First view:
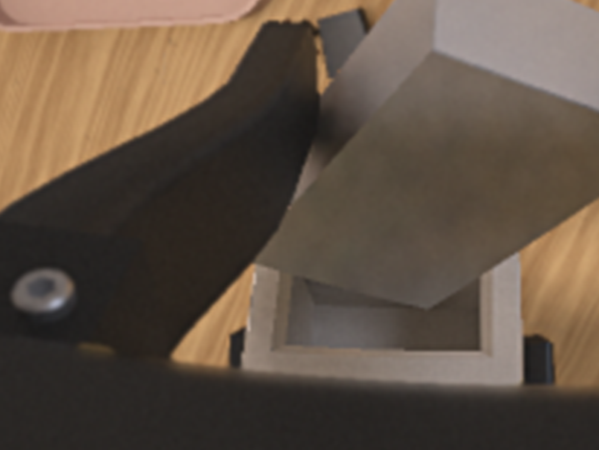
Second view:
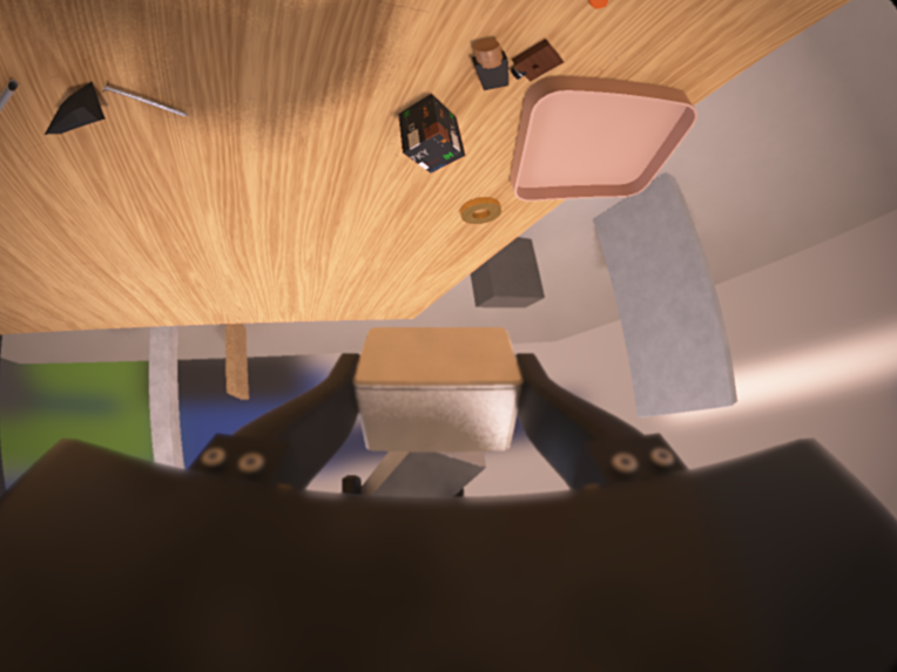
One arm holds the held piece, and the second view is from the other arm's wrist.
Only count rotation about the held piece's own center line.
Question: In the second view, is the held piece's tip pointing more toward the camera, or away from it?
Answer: toward

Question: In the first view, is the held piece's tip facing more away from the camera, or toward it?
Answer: away
